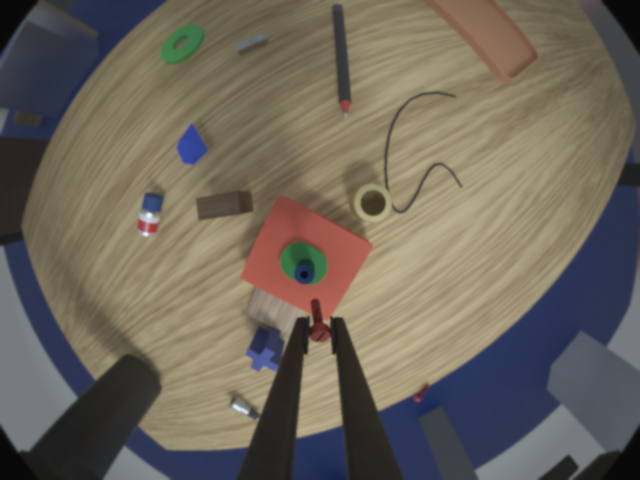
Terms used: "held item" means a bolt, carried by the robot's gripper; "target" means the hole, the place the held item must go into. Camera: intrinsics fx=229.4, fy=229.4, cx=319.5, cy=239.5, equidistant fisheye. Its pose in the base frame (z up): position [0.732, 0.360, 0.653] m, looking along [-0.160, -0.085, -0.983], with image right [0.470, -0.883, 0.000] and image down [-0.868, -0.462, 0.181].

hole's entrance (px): (304, 274)
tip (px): (315, 301)
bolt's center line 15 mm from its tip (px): (318, 322)
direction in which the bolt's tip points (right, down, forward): [-0.12, -0.44, 0.89]
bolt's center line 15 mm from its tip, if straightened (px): (314, 315)
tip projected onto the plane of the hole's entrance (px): (315, 285)

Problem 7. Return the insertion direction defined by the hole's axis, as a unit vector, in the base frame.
[0.00, 0.00, -1.00]

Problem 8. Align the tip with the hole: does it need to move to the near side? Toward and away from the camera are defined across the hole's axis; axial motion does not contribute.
yes

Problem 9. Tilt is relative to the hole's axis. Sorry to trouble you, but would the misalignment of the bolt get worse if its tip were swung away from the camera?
No

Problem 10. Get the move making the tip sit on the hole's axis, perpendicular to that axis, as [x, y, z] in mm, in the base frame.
[3.1, 9.5, 0.0]

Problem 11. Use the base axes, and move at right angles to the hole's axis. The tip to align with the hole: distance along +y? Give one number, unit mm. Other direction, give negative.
9.5

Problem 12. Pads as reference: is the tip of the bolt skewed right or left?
left

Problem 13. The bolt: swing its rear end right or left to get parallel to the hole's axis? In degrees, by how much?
9 degrees left

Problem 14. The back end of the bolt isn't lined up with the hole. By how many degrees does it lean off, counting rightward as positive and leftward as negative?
+9°

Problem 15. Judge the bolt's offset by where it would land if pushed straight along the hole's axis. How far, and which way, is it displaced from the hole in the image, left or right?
7.8 mm right
